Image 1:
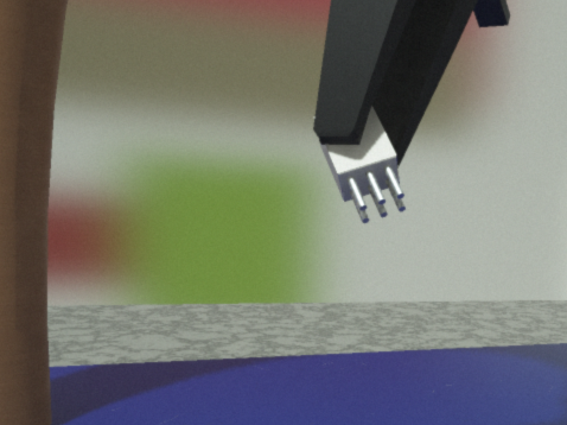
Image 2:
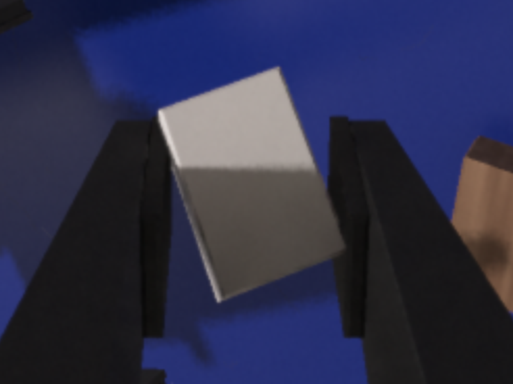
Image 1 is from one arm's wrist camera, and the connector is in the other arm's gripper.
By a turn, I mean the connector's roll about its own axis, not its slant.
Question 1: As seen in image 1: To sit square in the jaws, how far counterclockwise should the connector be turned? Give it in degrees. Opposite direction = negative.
20
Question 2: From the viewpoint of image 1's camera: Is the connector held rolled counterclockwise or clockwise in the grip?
Clockwise
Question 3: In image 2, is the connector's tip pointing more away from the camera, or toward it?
Away
